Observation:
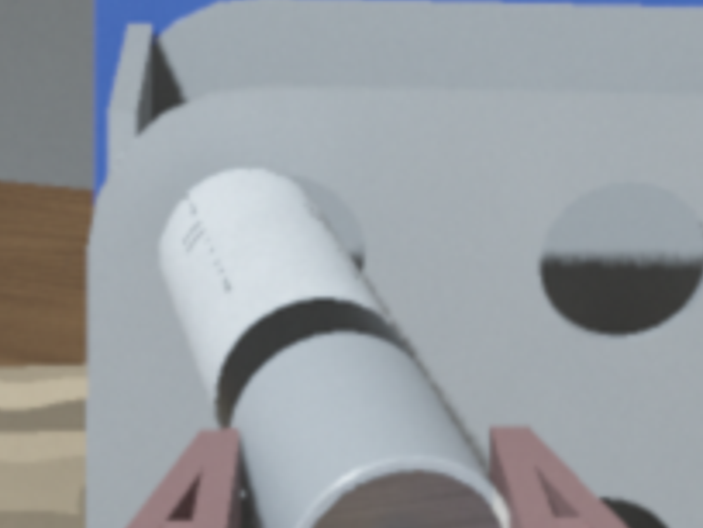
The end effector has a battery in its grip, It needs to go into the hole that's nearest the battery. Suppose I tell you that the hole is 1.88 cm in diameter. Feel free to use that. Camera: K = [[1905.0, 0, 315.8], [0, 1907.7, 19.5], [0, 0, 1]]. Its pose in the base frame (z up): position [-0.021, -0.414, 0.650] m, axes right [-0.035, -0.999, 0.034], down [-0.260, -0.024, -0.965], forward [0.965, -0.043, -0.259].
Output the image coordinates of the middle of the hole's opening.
(279, 256)

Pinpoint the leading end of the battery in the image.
(243, 247)

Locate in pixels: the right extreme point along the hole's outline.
(365, 254)

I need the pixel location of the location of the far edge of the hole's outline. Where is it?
(280, 336)

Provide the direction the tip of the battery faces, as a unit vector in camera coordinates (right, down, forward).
[-0.22, -0.26, 0.94]

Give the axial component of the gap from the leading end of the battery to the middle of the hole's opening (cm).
0.17 cm

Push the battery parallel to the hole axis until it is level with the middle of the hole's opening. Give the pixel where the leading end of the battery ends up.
(243, 242)

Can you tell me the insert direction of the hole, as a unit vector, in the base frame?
[1.00, 0.00, 0.00]

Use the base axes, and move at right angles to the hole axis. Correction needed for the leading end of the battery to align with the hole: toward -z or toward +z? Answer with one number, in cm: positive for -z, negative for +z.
+0.16

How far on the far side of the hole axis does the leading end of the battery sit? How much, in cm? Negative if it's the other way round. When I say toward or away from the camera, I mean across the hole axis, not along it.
-0.18

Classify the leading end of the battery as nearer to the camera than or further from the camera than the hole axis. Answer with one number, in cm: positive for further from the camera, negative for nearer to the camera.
-0.18

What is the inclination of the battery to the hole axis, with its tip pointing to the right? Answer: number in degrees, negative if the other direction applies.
-11

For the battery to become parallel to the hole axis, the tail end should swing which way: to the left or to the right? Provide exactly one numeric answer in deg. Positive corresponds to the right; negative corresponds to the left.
-11

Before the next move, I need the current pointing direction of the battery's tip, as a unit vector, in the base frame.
[0.98, 0.18, 0.00]

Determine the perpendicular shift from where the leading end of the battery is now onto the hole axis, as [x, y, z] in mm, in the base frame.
[0.0, -3.9, -1.6]
